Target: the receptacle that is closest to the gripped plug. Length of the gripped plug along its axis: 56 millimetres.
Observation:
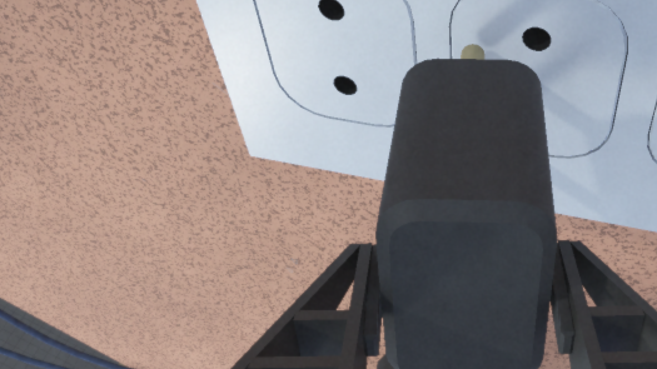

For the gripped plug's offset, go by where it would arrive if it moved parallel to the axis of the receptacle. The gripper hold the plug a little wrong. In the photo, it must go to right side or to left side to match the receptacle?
Right side
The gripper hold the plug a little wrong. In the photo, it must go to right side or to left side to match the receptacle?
Right side
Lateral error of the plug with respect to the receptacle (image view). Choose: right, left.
Left
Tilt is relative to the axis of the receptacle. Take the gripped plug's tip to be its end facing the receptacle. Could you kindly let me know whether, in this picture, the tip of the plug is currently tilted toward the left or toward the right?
The tip is tilted toward the left.
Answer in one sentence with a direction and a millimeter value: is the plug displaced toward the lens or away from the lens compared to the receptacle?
It is displaced 5.9 mm away from the lens.
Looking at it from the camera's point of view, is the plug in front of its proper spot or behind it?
behind
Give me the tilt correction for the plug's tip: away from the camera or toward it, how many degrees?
Toward the camera, 15°
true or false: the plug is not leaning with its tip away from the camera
false
